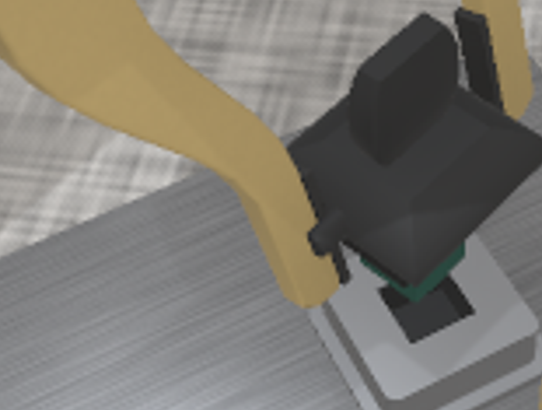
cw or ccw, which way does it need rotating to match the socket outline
cw
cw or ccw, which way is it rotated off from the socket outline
ccw
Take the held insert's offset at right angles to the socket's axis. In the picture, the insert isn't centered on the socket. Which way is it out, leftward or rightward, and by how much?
Leftward, 1 mm
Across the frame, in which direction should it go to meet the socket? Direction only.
right
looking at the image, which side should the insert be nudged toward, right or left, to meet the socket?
right
